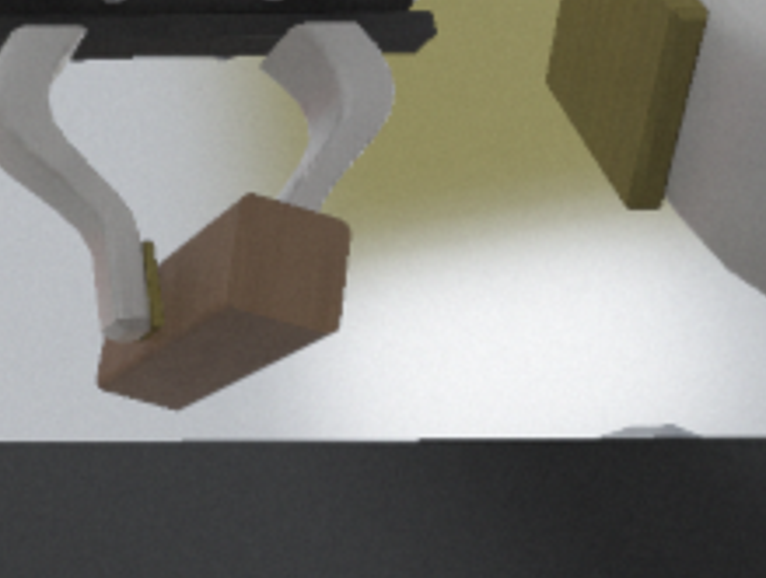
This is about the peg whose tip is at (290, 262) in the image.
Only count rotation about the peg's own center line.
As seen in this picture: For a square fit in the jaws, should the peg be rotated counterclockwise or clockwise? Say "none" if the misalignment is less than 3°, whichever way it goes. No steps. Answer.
counterclockwise

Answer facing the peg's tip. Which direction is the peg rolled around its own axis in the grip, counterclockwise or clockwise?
clockwise

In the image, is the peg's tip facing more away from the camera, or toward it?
toward

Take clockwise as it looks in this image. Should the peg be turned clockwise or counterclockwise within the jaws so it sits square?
counterclockwise
